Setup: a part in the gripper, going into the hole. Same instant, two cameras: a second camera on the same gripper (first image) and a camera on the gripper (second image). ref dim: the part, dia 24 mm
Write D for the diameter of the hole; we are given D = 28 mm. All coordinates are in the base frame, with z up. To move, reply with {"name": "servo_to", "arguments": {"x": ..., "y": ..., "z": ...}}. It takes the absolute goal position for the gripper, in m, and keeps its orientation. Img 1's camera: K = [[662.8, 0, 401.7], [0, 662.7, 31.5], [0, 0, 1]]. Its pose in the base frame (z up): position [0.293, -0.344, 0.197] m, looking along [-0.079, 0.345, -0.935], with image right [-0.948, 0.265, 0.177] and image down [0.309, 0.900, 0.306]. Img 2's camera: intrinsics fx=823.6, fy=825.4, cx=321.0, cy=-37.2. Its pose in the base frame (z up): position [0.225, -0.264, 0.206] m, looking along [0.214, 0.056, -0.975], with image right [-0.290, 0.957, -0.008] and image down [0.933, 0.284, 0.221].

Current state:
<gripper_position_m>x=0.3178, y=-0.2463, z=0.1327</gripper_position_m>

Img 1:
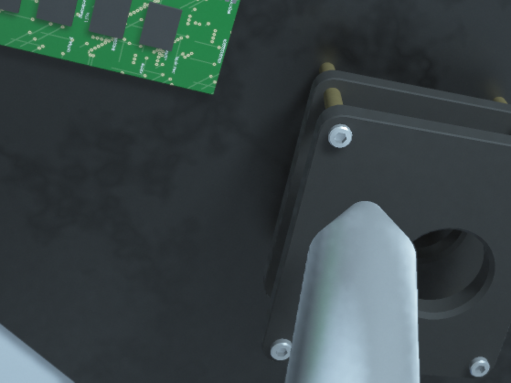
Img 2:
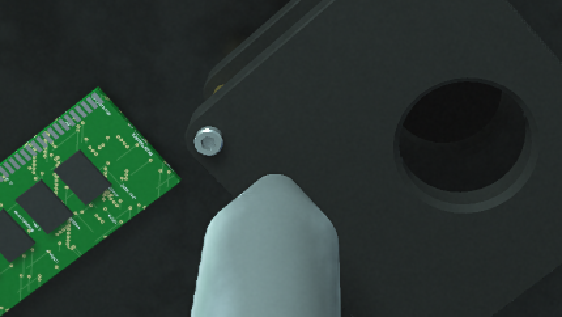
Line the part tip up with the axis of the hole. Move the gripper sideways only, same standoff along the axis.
{"name": "servo_to", "arguments": {"x": 0.3038, "y": -0.2098, "z": 0.1327}}

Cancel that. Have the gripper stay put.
{"name": "servo_to", "arguments": {"x": 0.3178, "y": -0.2463, "z": 0.1327}}
